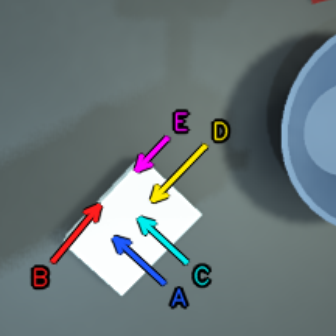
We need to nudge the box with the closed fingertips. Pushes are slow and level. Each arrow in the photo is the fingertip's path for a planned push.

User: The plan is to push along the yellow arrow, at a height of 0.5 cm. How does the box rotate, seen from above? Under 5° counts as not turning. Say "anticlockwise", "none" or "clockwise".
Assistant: none
